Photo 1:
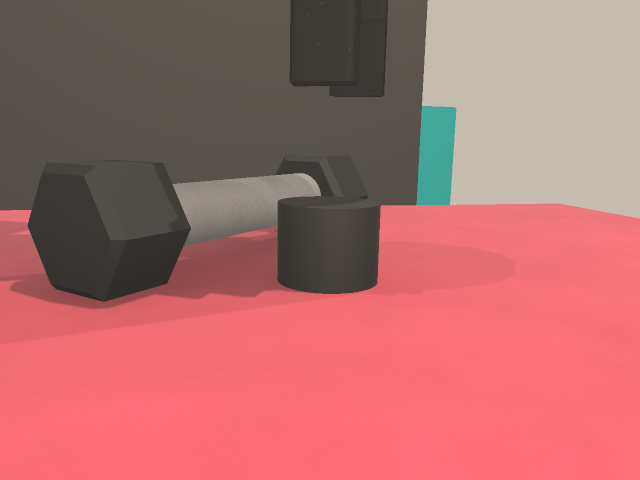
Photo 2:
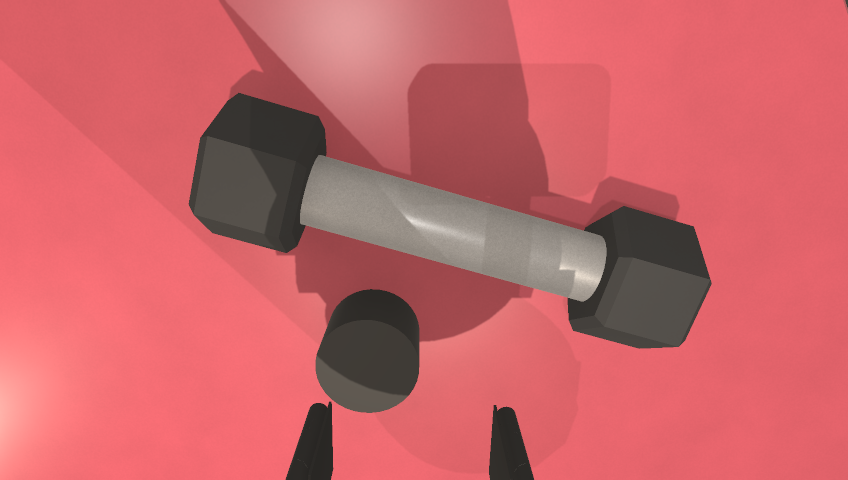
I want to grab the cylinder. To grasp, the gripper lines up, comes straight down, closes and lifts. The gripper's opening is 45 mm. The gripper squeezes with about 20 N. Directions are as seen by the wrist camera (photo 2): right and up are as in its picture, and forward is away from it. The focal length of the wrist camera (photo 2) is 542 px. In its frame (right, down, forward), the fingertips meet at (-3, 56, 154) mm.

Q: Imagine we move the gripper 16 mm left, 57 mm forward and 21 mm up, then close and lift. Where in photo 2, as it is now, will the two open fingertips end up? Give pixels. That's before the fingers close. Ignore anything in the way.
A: (316, 328) and (432, 331)

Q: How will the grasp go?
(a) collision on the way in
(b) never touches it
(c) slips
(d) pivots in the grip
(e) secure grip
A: e
